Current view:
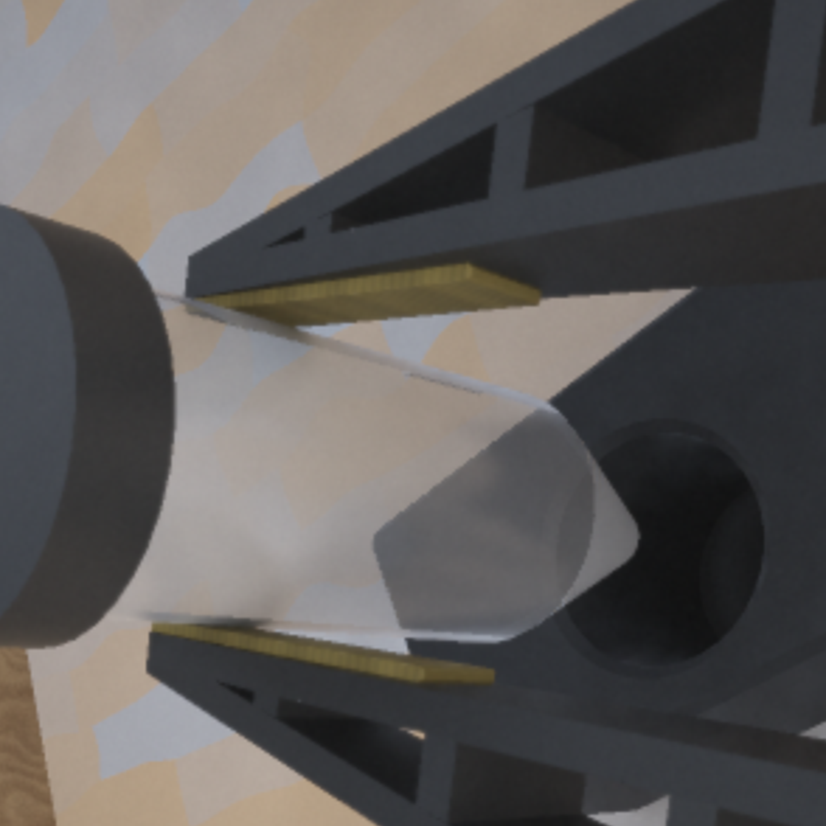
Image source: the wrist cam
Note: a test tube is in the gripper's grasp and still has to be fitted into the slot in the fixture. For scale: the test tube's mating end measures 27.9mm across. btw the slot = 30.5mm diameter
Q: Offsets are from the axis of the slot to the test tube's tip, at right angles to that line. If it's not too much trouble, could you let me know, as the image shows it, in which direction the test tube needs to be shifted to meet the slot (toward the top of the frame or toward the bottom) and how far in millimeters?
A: Toward the bottom of the frame, 0.6 mm

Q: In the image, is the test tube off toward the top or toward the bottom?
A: Top
